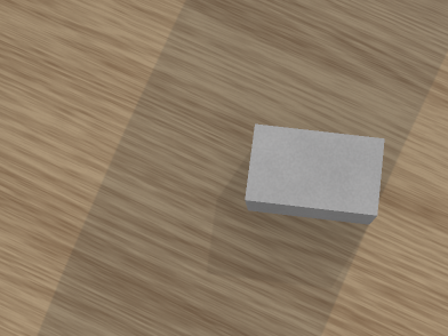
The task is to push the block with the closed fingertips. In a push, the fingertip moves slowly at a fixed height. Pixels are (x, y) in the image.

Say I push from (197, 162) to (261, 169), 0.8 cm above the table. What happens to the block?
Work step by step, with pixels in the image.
In the image, it goes mostly right.
The center of mass is at (313, 175).
The push's line passes through the center of mass.
Pushing right, through the center of mass, slides it with almost no turn.
Answer: It slides along with almost no turn.
